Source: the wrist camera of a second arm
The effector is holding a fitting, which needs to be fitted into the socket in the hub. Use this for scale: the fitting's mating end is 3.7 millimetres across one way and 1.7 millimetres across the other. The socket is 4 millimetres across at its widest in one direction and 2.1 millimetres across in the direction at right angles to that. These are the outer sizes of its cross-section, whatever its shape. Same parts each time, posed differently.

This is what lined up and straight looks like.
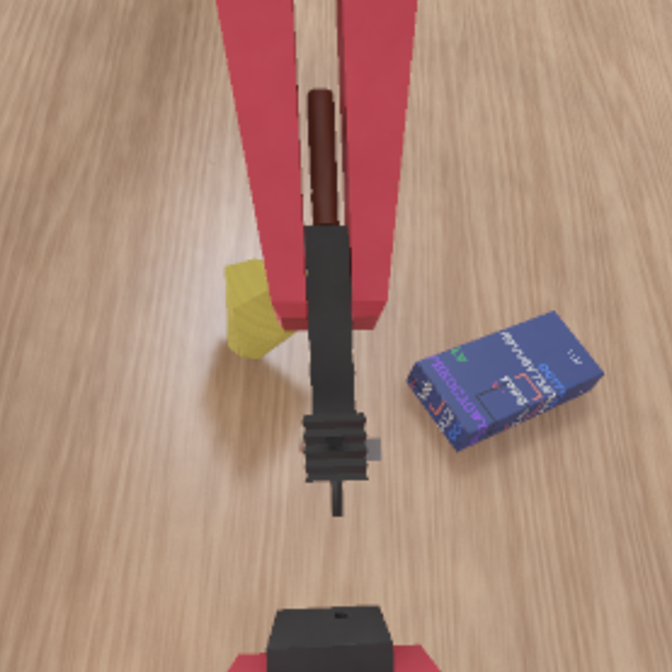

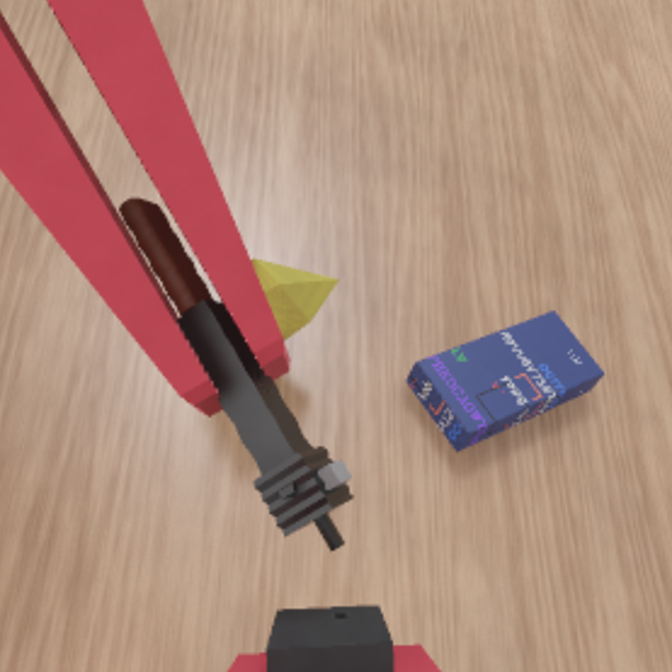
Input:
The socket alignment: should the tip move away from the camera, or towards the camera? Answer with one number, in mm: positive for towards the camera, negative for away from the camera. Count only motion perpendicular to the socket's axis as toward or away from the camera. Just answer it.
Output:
1.3
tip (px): [338, 547]

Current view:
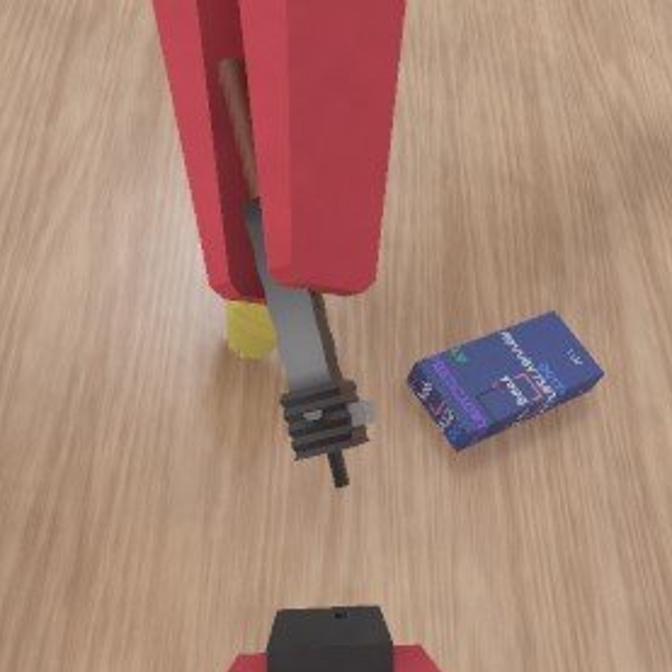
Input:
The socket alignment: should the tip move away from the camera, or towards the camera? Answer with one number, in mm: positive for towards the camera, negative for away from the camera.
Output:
-0.5
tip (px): [343, 486]

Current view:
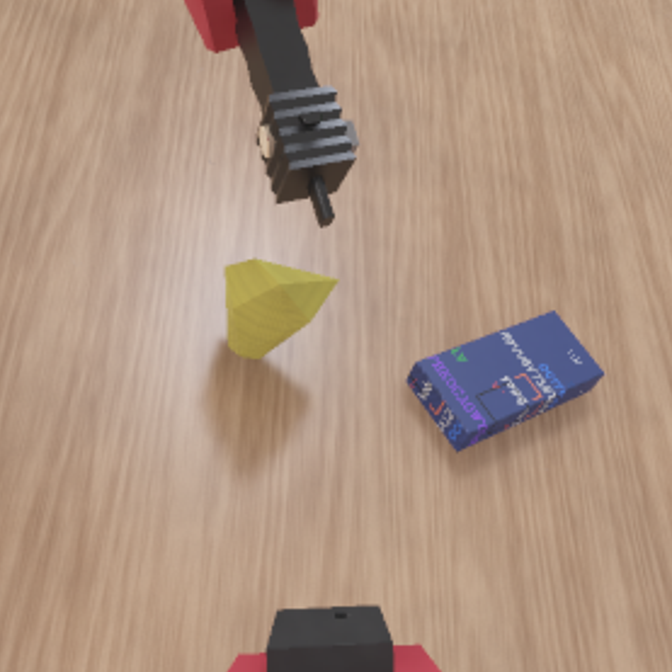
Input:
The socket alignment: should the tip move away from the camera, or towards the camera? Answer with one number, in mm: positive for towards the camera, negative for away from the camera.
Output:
-7.0
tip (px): [327, 222]

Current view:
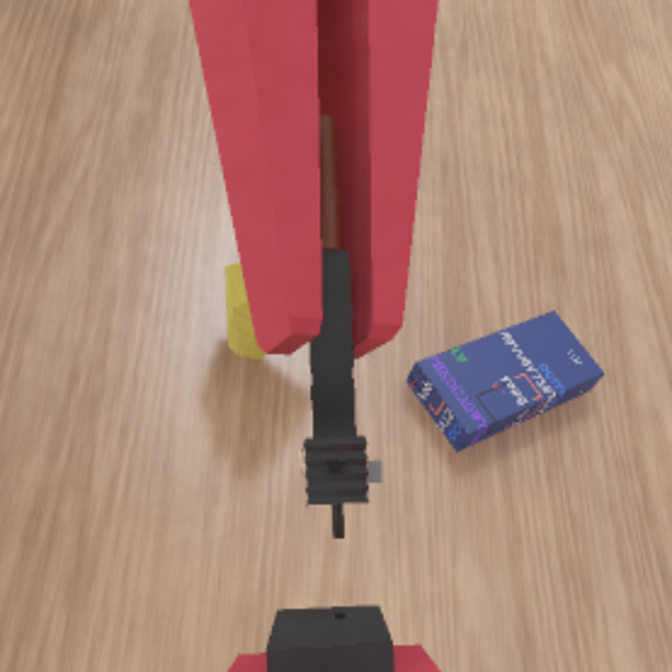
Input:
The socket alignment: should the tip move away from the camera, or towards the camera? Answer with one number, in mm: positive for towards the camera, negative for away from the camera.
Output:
-0.1
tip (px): [338, 537]

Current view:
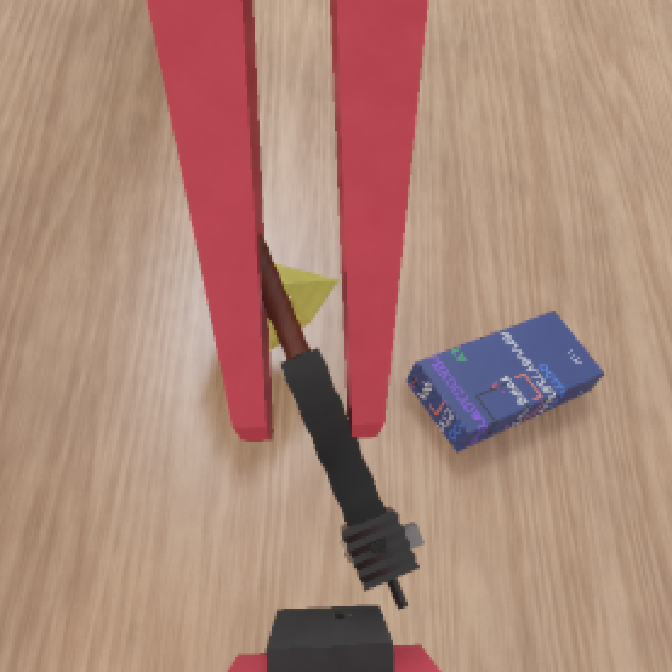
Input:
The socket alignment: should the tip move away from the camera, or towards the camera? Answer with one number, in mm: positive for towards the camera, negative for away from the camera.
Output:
2.6
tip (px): [402, 606]

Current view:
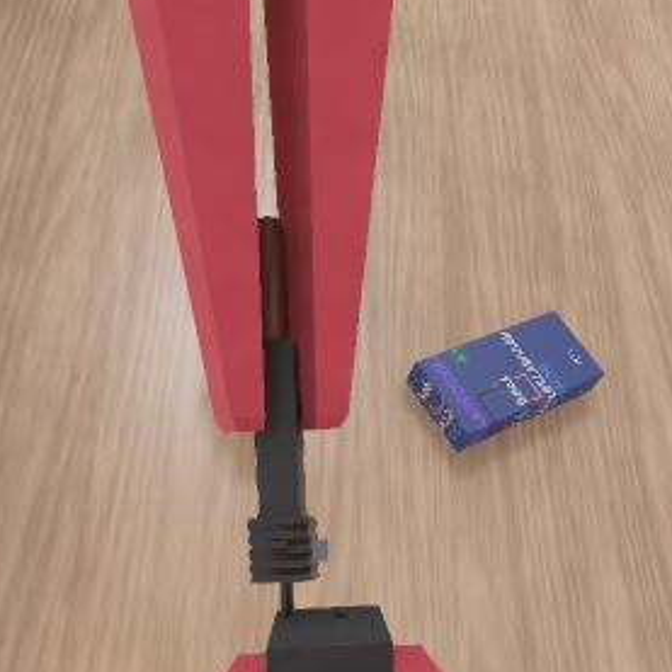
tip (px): [288, 615]
